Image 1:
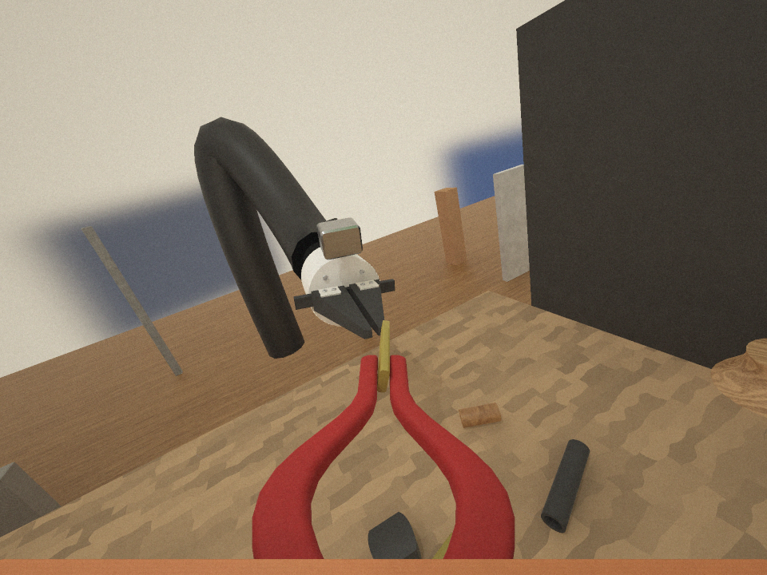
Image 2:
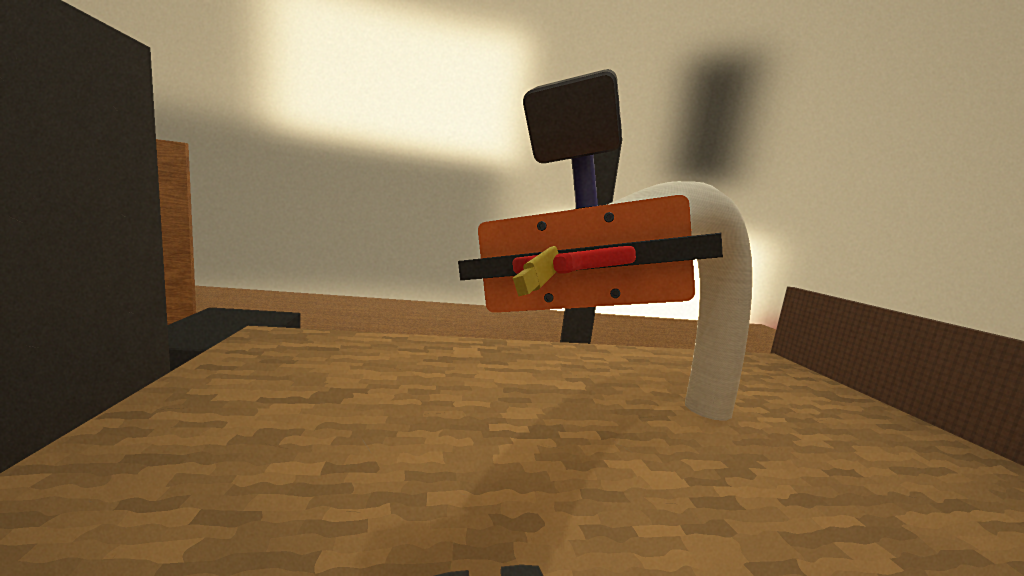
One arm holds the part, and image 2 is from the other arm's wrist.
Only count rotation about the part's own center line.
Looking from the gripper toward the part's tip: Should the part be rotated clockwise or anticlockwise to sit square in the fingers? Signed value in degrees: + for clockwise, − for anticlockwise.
-10
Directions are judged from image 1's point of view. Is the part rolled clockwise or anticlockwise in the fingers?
clockwise
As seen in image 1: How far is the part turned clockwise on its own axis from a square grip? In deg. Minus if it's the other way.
+10
